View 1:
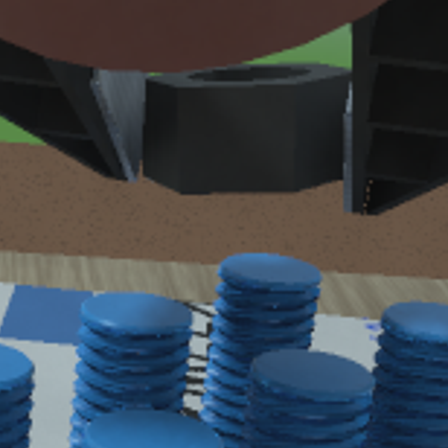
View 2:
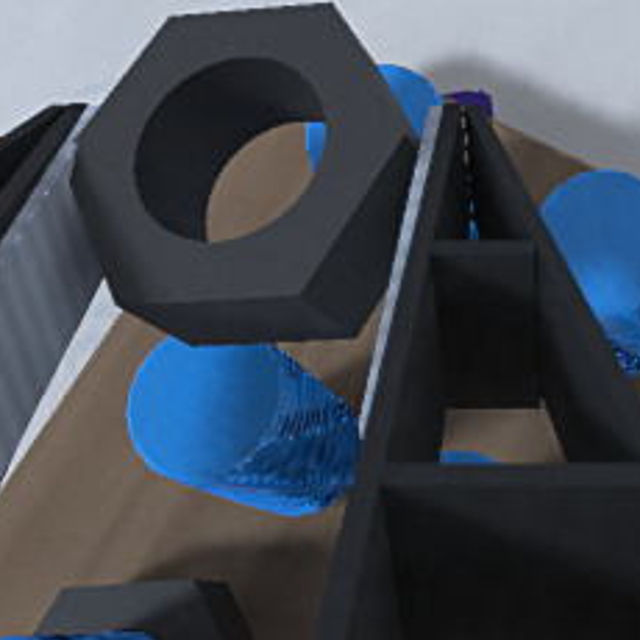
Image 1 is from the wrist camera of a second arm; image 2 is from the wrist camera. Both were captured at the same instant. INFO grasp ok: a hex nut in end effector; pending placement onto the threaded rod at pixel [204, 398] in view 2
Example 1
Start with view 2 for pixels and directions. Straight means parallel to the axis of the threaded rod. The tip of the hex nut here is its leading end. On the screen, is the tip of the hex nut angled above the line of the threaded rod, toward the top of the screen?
No

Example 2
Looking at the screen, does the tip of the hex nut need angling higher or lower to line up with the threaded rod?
Higher

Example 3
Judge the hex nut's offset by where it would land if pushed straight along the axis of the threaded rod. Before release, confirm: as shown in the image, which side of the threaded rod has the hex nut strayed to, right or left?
Right

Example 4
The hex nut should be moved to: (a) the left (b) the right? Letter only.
a

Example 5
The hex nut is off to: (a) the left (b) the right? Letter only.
b

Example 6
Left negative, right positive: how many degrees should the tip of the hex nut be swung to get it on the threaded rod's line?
-8.2°

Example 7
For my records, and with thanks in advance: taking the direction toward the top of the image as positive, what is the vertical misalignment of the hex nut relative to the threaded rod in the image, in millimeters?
+14.6 mm

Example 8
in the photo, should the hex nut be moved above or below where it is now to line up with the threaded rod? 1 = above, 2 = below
2

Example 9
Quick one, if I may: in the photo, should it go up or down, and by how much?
Down, 14.6 mm
